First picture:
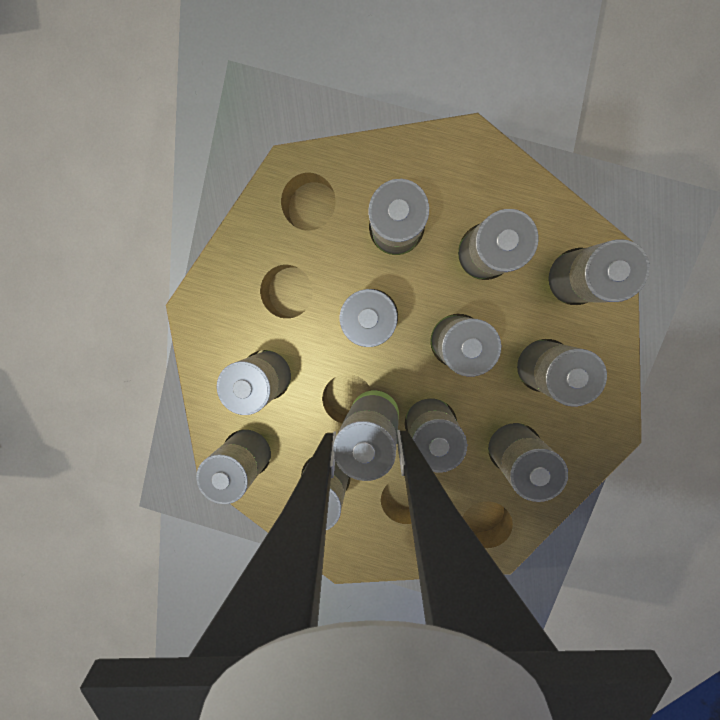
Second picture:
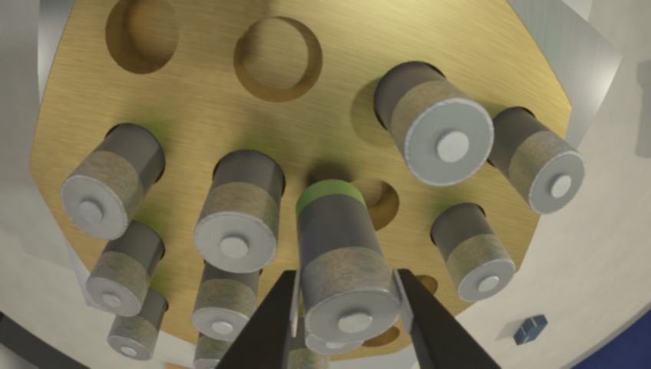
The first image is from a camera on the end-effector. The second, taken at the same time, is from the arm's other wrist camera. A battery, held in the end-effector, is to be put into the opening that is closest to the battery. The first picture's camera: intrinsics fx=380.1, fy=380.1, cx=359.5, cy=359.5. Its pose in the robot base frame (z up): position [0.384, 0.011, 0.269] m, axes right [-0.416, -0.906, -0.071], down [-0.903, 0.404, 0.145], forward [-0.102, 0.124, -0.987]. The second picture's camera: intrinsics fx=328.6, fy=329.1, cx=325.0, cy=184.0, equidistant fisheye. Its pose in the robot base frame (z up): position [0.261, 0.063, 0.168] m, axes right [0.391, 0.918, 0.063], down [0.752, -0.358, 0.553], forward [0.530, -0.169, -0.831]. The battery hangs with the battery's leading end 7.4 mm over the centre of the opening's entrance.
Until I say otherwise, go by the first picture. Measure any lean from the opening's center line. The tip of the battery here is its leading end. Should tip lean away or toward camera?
away
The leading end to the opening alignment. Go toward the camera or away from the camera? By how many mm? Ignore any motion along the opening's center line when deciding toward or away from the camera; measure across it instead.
Toward, 1.9 mm
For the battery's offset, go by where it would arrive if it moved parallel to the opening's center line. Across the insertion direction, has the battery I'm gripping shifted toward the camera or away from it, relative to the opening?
It has shifted away from the camera.
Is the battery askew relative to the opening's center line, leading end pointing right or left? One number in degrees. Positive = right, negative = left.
3
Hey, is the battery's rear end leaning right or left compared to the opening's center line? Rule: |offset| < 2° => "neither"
Left
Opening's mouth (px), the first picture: (347, 399)
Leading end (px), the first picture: (374, 413)
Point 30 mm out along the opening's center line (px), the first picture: (341, 414)
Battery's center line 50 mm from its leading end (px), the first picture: (364, 452)
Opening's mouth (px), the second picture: (365, 208)
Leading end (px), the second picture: (329, 208)
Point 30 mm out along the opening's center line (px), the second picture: (379, 261)
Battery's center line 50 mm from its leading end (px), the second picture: (354, 320)
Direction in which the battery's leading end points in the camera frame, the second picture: [-0.12, -0.53, 0.84]
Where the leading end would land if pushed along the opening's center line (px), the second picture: (328, 197)
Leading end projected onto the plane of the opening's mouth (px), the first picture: (375, 409)
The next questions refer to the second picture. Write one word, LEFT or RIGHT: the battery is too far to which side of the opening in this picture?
LEFT
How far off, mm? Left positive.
13.7 mm
